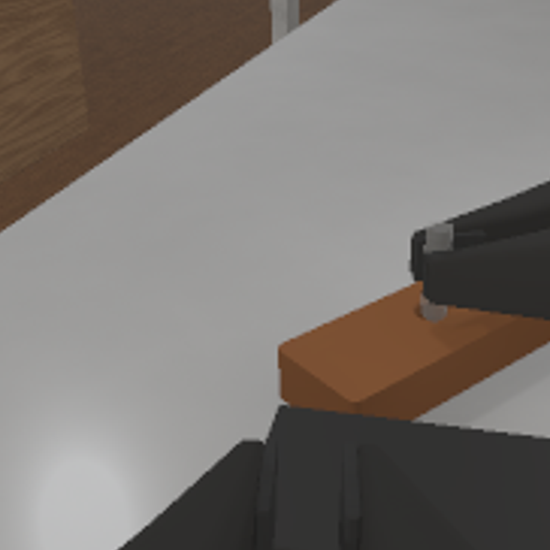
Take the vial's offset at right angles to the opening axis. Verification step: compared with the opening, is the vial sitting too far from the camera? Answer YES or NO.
NO

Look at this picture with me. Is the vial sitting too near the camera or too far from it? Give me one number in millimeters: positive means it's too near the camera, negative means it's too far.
+9.0 mm

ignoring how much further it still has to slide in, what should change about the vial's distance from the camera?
make it farther
